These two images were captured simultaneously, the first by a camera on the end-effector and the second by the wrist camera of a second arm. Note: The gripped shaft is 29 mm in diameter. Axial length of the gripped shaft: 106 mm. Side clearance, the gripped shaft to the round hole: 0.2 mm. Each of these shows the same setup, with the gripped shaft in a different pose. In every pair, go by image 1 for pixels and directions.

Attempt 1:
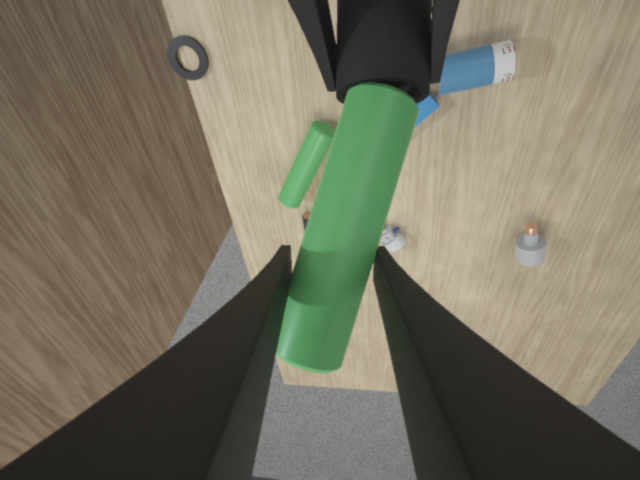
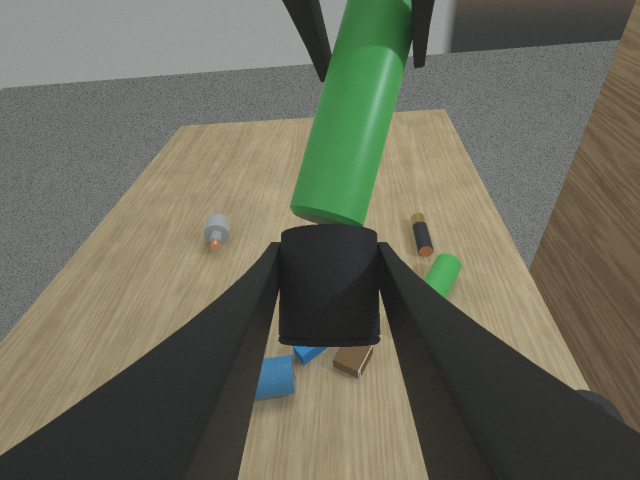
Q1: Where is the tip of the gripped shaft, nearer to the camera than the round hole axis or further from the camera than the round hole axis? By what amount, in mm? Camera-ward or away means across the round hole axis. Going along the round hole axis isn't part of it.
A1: 7.0 mm nearer

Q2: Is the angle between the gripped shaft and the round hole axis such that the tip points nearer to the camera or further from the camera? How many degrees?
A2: 5° further
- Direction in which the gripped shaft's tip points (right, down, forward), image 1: [0.29, -0.96, 0.01]
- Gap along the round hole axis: 3.7 mm

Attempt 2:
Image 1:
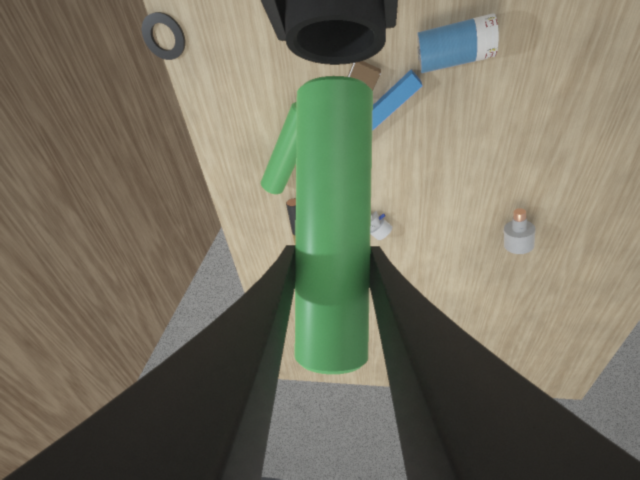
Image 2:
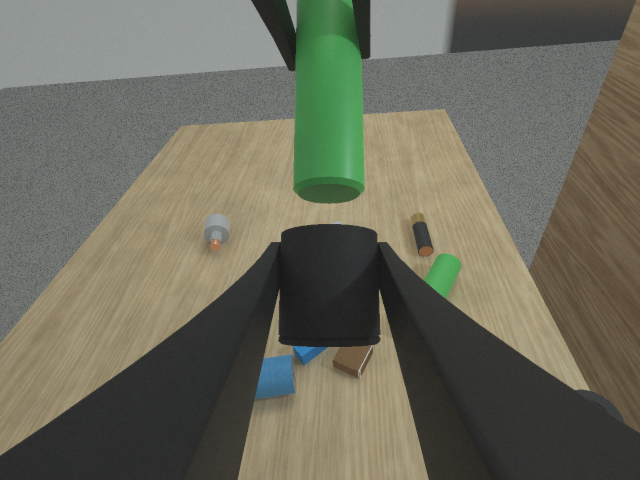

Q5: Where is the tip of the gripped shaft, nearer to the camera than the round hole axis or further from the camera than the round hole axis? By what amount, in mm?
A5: 0.0 mm

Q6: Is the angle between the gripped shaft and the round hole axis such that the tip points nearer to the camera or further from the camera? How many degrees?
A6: 0°
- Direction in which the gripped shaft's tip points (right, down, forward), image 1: [0.01, -1.00, -0.04]
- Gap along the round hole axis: 17.0 mm

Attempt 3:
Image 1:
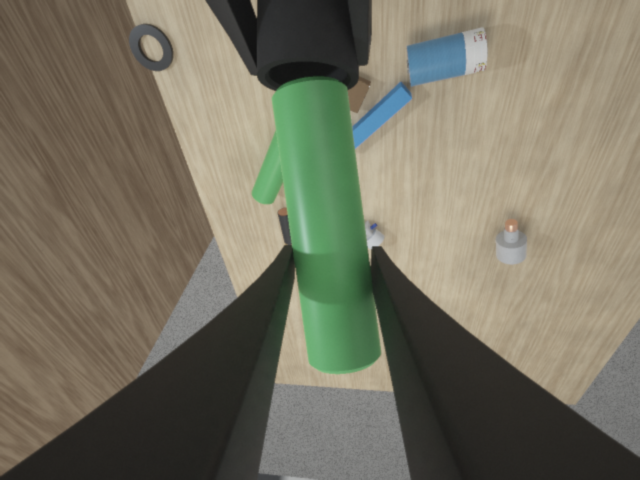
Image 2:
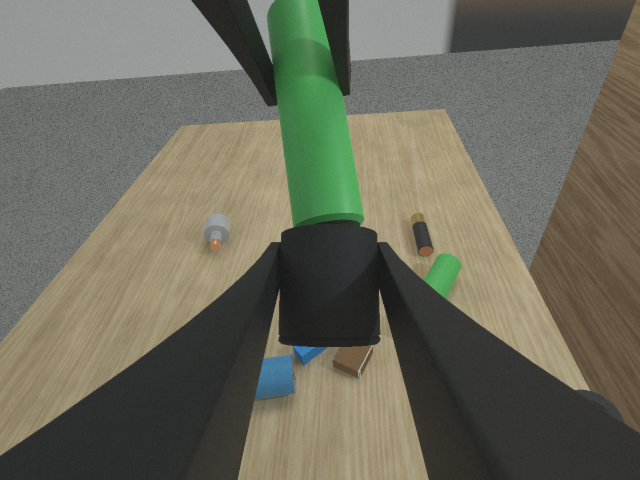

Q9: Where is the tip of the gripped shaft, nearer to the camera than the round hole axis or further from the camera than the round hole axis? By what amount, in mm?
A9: 2.2 mm further

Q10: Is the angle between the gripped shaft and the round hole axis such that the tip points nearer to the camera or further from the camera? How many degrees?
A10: 1° further
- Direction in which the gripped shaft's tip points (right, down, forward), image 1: [-0.13, -0.99, -0.05]
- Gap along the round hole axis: 3.0 mm
